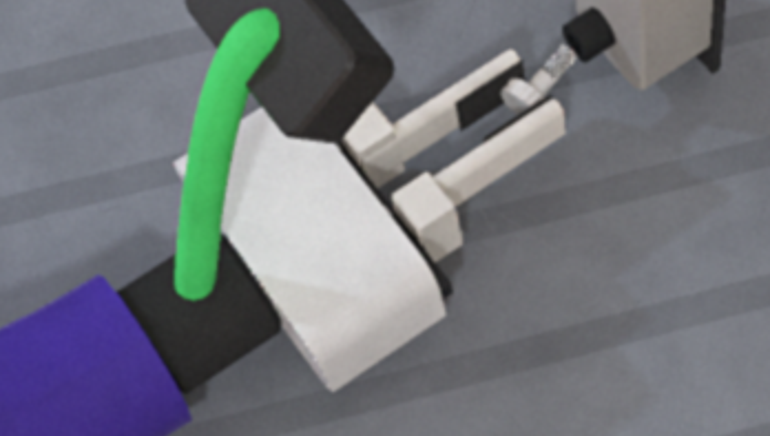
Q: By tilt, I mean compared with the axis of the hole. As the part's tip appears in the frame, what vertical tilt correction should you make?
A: Tip tilted down
